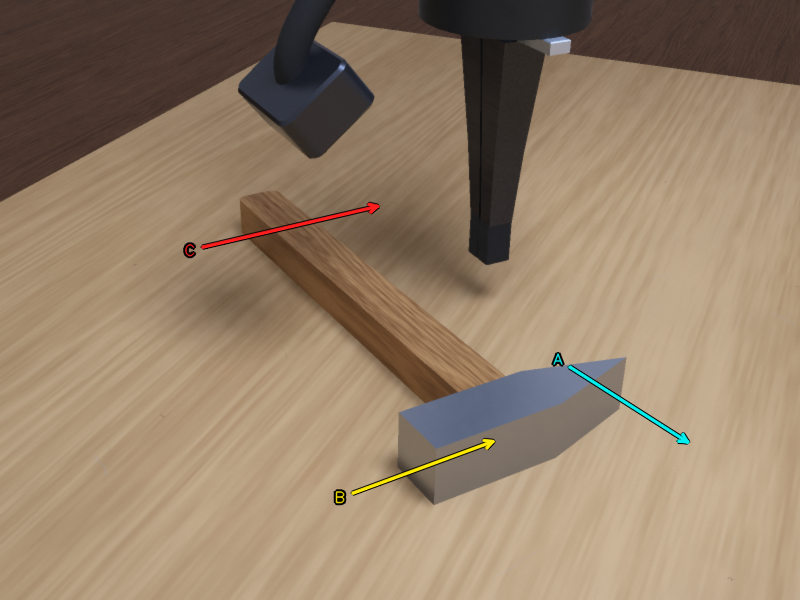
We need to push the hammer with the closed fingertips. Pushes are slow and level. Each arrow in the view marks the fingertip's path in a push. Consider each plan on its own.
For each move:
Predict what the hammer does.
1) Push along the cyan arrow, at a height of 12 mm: It slides, and turns clockwise by about 30° (seen from above).
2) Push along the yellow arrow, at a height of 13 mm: It slides, and turns counterclockwise by about 15° (seen from above).
